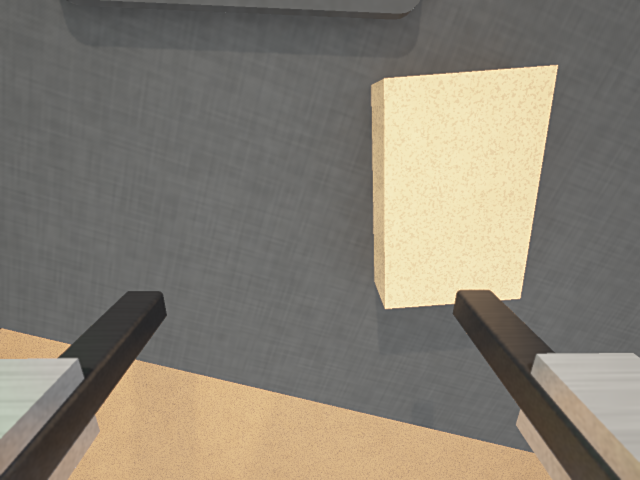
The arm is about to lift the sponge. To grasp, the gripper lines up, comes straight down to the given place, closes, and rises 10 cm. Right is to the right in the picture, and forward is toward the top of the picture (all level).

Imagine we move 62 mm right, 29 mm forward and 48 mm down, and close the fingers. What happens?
It's held firmly, and lifts cleanly.

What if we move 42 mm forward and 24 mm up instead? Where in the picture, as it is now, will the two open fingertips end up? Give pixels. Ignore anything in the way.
(94, 206) and (518, 207)
